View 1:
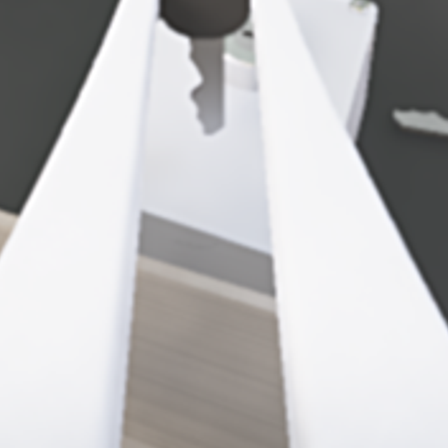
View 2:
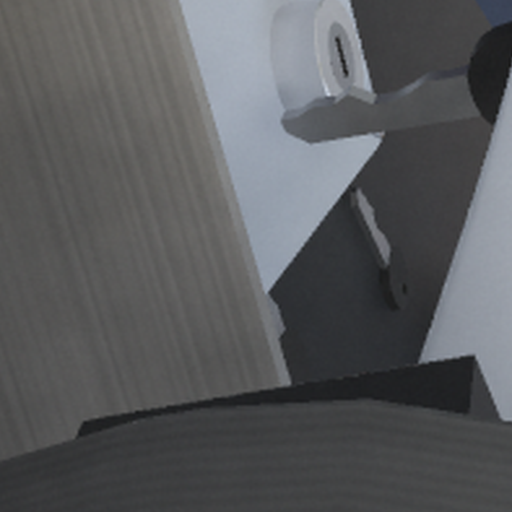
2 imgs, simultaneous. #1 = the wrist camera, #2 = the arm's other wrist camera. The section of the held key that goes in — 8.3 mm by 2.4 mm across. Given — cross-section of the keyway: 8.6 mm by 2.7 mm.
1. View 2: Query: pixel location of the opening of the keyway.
(341, 56)
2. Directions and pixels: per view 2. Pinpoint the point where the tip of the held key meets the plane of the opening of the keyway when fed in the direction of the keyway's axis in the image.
(266, 125)
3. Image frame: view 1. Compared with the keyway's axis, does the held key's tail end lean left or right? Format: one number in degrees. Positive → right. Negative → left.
-1
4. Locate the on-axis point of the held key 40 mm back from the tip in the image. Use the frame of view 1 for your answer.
(205, 5)
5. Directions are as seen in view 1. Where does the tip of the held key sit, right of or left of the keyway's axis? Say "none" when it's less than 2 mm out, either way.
left
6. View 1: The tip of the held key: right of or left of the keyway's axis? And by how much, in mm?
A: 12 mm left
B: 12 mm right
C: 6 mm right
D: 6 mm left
A
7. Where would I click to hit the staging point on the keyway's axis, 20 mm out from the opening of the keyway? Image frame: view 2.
(437, 37)
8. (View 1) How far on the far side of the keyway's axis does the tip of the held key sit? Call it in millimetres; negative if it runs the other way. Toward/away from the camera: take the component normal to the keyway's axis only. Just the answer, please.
-40
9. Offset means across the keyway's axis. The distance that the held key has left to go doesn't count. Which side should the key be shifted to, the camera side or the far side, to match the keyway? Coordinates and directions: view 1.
The far side, 40 mm.
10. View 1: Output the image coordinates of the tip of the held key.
(208, 131)
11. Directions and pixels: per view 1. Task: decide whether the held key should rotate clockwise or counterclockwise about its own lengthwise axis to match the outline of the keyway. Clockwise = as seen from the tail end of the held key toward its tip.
clockwise
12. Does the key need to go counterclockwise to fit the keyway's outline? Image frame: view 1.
No
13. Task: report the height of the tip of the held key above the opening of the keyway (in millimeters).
3 mm
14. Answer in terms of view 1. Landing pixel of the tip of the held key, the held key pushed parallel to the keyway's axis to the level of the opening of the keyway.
(208, 140)
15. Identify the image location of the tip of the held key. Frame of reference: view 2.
(285, 122)
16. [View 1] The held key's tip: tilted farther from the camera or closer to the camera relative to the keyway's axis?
farther
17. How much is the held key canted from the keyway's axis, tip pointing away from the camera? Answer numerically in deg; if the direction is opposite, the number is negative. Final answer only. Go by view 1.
5
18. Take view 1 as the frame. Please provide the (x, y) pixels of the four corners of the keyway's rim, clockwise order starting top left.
(244, 30), (272, 36), (269, 42), (241, 35)
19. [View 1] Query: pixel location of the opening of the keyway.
(256, 36)
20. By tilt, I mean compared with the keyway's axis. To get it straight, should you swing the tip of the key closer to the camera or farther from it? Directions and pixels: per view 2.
closer
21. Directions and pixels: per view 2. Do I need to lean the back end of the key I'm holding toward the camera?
No.
